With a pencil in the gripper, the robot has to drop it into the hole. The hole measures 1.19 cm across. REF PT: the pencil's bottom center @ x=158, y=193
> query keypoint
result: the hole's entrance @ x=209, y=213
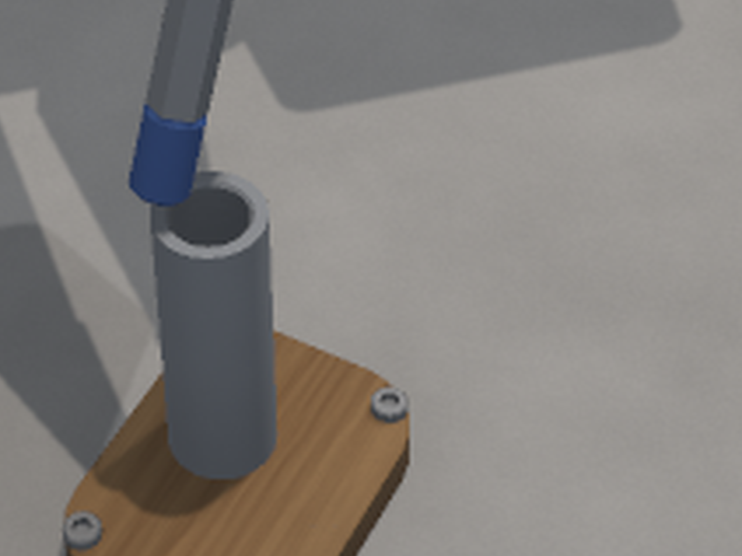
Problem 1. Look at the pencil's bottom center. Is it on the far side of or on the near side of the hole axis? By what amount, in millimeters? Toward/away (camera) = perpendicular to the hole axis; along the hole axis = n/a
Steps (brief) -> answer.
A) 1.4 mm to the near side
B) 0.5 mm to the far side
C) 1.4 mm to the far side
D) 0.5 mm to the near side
Bottom at x=158, y=193, hole at x=209, y=213
Gap along the axis ≈ 3.5 mm
Pushed straight in, it lands at x=159, y=210
Its miss has a component of 7.1 px to the far side
Scale that way ≈ 5.07 px/mm
Offset = 7.1 / 5.07 = 1.4 mm
Final answer: C
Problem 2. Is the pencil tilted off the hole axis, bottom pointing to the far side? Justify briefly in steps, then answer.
If it were straight, the pencil would be seen about 44° from end-on
It's seen about 60° from end-on
Its rear end leans 60 - 44 = 16° to the far side, so its bottom points to the near side
Final answer: no
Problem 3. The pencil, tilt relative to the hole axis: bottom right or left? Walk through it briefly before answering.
Bottom at x=158, y=193
20 mm back along its center line: x=184, y=70
If it were straight, that would be at x=150, y=90
The difference has a component of 36.0 px right
At about 7.21 px/mm, that's 36.0 / 7.21 = 5.0 mm
Its rear end leans asin(5.0 / 20) = 14° that way, so its bottom points left
Final answer: left
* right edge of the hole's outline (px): x=250, y=210
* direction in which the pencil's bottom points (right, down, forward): [-0.18, 0.91, 0.37]
